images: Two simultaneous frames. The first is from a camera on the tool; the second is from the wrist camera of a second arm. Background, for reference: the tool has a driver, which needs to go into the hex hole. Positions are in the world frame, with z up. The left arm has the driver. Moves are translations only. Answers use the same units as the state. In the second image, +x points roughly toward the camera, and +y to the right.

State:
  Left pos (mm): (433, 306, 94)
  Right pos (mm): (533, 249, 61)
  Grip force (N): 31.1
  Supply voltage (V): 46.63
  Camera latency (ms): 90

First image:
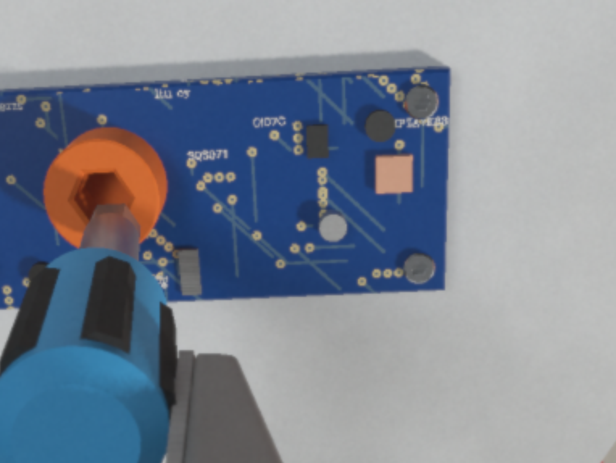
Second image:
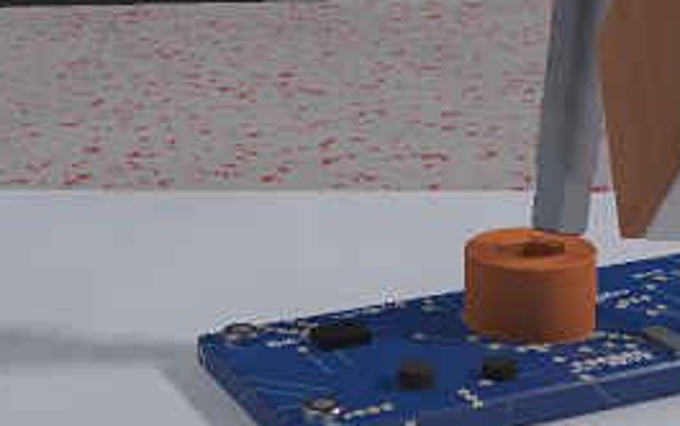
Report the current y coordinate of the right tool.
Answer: 249

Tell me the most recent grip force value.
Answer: 31.1 N

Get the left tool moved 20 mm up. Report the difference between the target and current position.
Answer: (0, 0, 20)
